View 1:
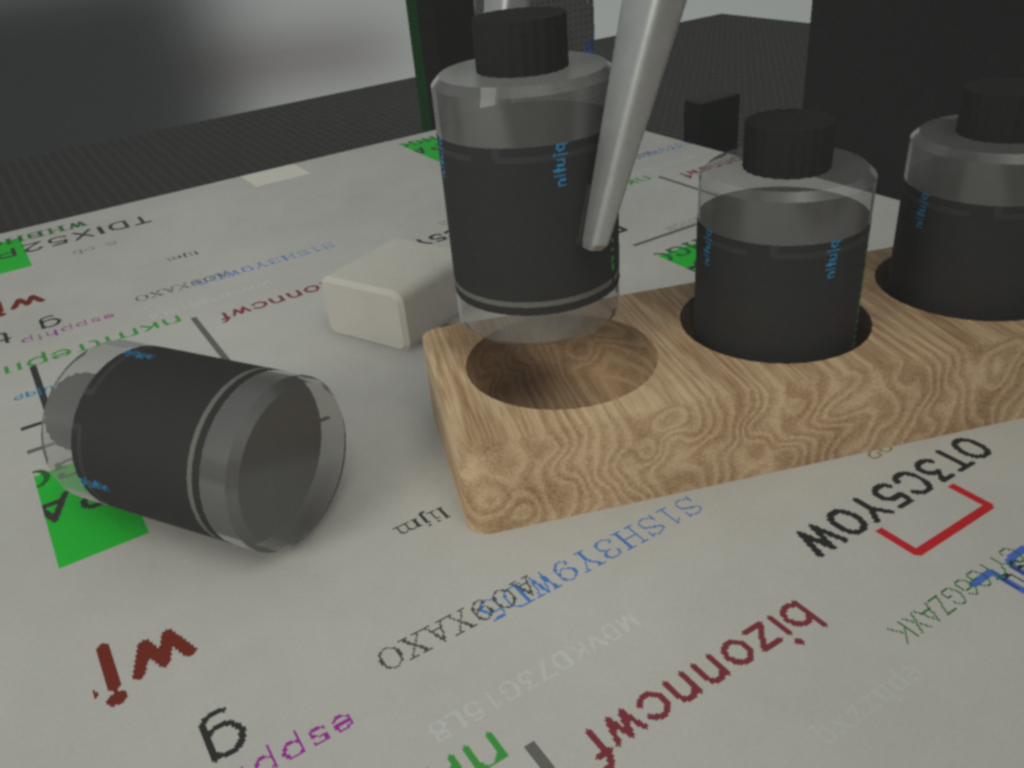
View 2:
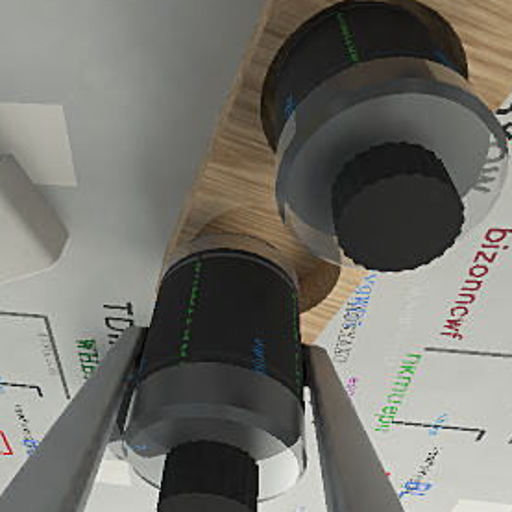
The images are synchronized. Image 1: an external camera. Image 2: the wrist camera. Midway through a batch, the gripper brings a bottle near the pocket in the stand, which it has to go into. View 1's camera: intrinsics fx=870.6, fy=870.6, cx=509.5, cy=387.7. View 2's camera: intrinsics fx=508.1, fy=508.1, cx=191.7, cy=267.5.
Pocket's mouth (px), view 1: (561, 357)
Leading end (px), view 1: (539, 311)
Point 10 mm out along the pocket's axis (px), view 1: (559, 325)
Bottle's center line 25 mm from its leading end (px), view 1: (533, 226)
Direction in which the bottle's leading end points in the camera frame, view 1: [0.08, 0.85, 0.51]
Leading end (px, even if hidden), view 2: (229, 282)
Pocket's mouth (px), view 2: (262, 267)
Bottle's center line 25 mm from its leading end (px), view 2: (223, 338)
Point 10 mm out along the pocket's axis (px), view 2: (262, 287)
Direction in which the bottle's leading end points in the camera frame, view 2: [0.12, -0.65, 0.75]
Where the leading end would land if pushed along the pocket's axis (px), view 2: (231, 263)
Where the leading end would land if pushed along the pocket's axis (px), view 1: (541, 342)
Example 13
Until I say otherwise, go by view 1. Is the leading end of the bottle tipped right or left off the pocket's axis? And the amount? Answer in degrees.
0°
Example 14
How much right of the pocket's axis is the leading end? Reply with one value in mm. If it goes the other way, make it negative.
-5.2
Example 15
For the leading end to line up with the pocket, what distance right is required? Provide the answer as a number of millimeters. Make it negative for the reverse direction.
+5.2
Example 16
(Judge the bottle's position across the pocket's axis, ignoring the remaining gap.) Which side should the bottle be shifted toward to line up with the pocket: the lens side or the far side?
the lens side
